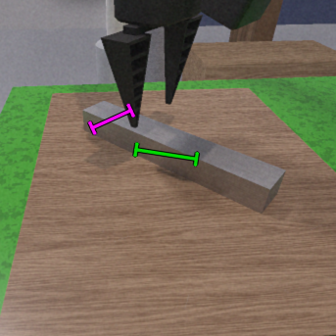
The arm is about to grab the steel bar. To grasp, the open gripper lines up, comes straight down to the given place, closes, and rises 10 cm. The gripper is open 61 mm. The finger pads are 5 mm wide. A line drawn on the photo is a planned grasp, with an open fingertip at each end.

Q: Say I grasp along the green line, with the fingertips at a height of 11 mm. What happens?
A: A finger hits the steel bar on the way in.
